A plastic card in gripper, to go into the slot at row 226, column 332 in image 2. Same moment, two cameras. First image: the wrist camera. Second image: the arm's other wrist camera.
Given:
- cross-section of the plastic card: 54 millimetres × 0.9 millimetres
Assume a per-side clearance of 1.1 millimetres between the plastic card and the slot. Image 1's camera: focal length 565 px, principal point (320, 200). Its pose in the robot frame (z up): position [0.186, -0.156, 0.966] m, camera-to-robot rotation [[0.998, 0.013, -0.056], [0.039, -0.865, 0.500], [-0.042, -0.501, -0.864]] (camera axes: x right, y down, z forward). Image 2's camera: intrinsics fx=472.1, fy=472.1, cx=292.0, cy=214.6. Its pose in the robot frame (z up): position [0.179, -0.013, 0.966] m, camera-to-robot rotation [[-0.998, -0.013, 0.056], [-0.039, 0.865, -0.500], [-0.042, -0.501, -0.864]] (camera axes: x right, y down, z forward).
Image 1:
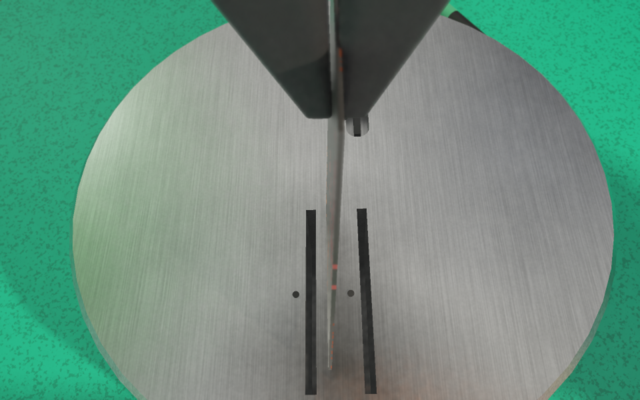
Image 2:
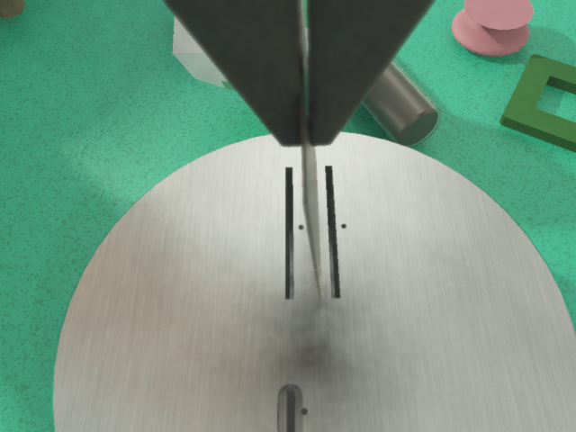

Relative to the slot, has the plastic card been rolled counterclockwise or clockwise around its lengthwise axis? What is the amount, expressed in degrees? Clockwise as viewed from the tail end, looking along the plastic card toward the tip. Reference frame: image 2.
0°

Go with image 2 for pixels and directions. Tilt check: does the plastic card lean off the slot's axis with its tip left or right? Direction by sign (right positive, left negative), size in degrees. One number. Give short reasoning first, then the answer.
Tip at (318, 229)
50 mm back along its center line: (311, 164)
If it were straight, that would be at (319, 142)
The difference has a component of 6.9 px left
At about 3.72 px/mm, that's 6.9 / 3.72 = 1.9 mm
Its tail end leans asin(1.9 / 50) = 2° that way, so its tip points right
Answer: 2

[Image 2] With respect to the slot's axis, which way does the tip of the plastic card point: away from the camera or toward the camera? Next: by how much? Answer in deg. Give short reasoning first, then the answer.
If it were straight, the plastic card would be seen about 28° from end-on
It's seen about 20° from end-on
Its tail end leans 28 - 20 = 8° toward the camera, so its tip points away from the camera
Answer: 8° away

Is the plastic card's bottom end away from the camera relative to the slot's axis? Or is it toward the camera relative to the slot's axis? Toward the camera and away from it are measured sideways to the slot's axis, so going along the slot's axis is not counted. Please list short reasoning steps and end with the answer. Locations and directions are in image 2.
Image 2: tip at (318, 229), slot at (332, 226)
Image 1: tip at (328, 278), slot at (310, 294)
Let g be the gap along the axis, d the offset away from image 2's camera, and s the offset to the right in image 2
s ≈ -5.0 mm
In image 2 it looks -1.3 mm out along the axis: 0.48 g + 0.88 d + 0.03 s = -1.3
In image 1 it looks 3.5 mm out along the axis: 0.36 g - 0.91 d + 0.21 s = 3.5
Solving: g = 3.9 mm, d = -3.4 mm
Answer: toward
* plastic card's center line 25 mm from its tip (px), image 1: (330, 228)
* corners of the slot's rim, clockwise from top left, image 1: (306, 210), (315, 209), (316, 394), (304, 395)
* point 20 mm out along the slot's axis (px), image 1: (306, 267)
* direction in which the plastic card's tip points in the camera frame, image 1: [0.00, 0.62, 0.79]
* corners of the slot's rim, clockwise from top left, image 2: (324, 165), (332, 165), (340, 298), (331, 298)
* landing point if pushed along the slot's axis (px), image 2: (318, 234)
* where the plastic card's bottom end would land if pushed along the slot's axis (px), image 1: (328, 283)
